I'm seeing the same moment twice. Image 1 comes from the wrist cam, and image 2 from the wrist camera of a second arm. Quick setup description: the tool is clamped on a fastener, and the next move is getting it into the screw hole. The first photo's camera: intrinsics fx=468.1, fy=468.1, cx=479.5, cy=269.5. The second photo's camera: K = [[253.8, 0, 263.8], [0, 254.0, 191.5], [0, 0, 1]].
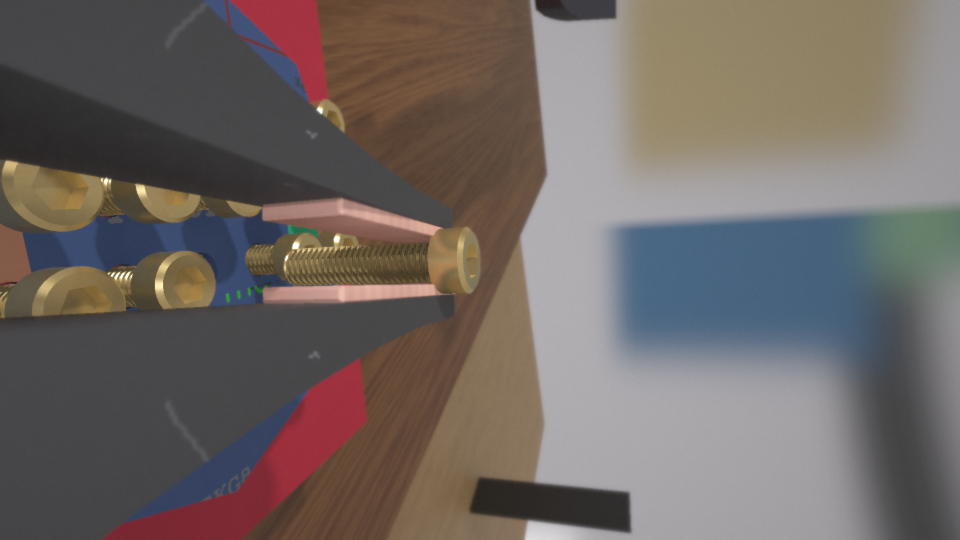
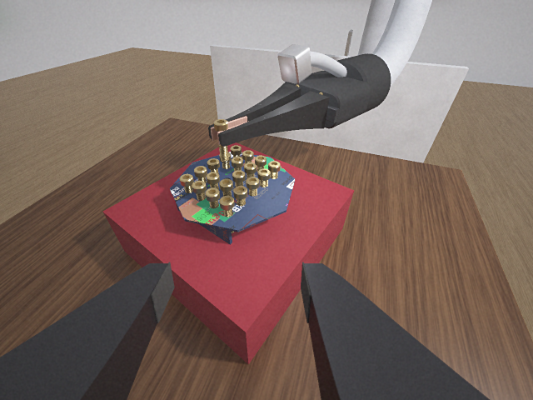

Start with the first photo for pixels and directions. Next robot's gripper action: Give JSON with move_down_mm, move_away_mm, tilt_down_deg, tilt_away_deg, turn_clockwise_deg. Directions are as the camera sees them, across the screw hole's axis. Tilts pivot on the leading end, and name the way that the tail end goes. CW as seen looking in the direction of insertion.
{"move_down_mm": 0.1, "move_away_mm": -0.1, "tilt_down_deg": 0, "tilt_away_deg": 0, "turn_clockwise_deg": 0}
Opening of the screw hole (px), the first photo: (201, 271)
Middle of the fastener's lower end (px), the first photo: (295, 267)
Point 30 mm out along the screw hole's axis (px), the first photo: (315, 266)
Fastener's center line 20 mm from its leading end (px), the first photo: (380, 263)
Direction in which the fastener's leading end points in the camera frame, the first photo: [-0.96, 0.03, 0.29]
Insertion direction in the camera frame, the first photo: [-0.96, 0.03, 0.29]
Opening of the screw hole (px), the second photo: (226, 180)
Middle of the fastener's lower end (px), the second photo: (224, 159)
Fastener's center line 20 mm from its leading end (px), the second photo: (222, 141)
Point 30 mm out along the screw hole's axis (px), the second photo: (224, 155)
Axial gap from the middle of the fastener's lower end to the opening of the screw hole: 25 mm
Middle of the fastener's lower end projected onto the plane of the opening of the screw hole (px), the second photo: (226, 180)
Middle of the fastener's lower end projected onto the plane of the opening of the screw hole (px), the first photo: (201, 270)

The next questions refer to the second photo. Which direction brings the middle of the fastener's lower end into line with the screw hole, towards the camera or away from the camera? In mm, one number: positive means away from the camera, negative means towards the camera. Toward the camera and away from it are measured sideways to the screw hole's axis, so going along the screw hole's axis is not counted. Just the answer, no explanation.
0

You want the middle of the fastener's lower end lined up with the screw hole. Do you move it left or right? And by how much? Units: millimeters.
0 mm
